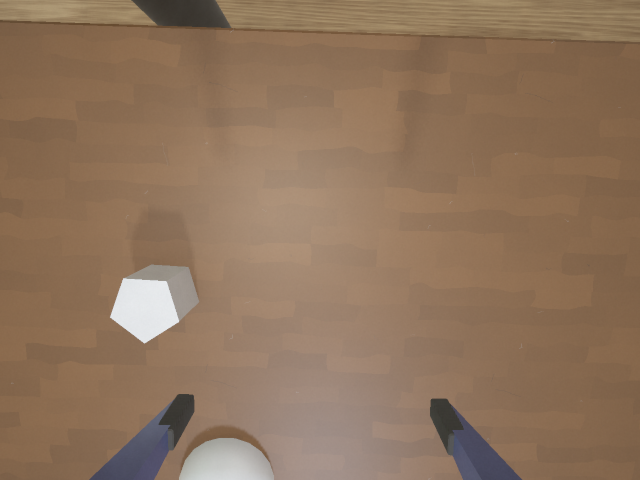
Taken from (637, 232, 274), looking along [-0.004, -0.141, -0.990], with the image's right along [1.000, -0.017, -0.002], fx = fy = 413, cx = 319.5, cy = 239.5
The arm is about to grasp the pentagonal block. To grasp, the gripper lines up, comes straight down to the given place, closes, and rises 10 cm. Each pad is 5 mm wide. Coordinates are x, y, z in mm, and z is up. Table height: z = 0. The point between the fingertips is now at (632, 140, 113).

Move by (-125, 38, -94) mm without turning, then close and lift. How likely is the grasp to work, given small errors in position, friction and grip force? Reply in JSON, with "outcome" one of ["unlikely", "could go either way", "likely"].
{"outcome": "unlikely"}

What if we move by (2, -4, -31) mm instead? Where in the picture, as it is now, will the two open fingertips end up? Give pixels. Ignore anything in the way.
(217, 377) and (416, 380)

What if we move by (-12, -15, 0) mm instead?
(167, 436) and (400, 440)

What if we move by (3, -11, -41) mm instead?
(225, 381) and (414, 384)

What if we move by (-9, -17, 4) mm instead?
(171, 447) and (408, 451)

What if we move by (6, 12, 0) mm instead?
(208, 376) and (445, 380)

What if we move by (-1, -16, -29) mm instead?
(211, 402) and (411, 406)

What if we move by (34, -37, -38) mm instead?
(285, 429) and (473, 432)

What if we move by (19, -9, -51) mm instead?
(259, 368) and (440, 371)
